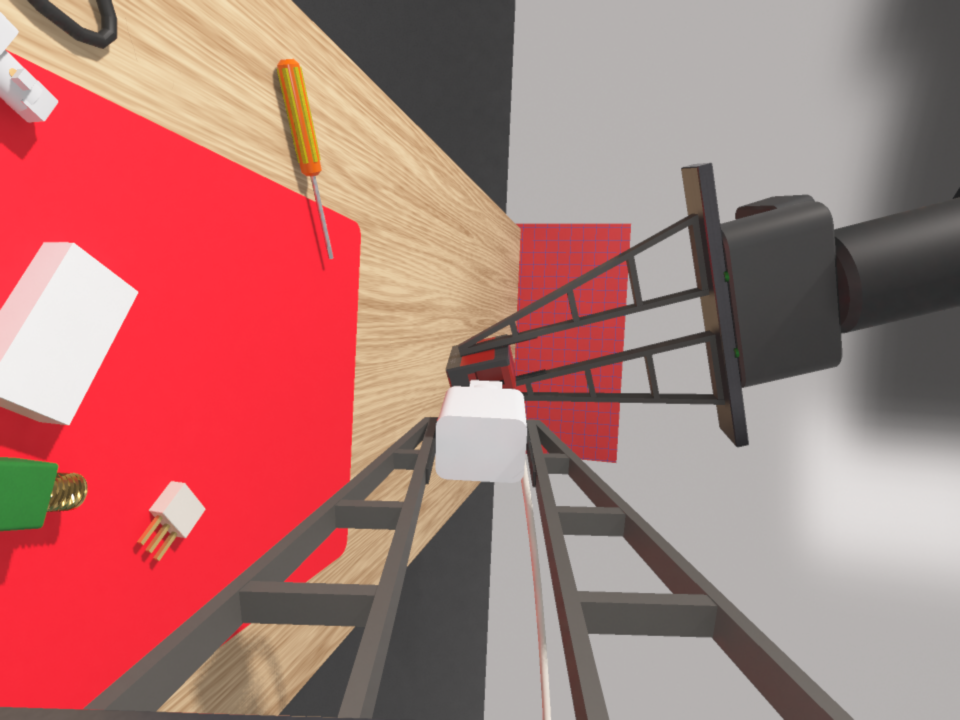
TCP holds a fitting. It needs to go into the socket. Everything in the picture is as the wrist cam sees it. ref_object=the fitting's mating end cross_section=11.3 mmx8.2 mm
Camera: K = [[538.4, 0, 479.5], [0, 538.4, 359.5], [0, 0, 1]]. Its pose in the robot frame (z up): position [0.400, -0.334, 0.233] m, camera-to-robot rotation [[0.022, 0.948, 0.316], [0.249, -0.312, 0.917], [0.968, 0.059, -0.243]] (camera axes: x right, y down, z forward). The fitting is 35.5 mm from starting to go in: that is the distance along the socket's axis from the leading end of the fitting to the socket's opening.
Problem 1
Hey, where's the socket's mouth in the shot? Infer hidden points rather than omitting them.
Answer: (489, 378)
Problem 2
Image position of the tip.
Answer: (485, 391)
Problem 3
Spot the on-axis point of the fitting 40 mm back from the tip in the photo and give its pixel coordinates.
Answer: (481, 437)
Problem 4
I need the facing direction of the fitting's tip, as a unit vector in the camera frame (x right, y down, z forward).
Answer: [0.04, -0.28, 0.96]
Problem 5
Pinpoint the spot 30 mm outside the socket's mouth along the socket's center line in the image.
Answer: (487, 405)
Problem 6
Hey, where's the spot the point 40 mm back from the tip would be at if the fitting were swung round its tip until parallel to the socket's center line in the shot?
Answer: (481, 441)
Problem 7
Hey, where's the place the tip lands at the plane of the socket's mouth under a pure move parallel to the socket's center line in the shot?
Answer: (488, 360)
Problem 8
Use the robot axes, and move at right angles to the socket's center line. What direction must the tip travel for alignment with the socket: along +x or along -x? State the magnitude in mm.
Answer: +x, 8.1 mm
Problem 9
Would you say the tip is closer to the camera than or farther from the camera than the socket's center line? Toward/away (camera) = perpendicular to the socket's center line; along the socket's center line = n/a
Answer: Closer
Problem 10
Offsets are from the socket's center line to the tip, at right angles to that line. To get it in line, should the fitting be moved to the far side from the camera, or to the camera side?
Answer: To the far side from the camera, 8.1 mm.
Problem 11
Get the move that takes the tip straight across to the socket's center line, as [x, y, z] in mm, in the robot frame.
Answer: [8.1, 0.1, 0.4]
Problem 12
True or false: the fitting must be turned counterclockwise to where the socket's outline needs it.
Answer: True
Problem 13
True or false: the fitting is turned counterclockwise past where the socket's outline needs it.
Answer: False
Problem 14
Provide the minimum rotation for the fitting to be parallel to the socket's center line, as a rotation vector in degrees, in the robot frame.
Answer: [0, 0, 2]
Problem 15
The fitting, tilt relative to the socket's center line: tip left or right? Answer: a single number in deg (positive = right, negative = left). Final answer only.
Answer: 0.2
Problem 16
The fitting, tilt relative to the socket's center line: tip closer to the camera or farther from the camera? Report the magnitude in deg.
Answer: Farther, 2.0°
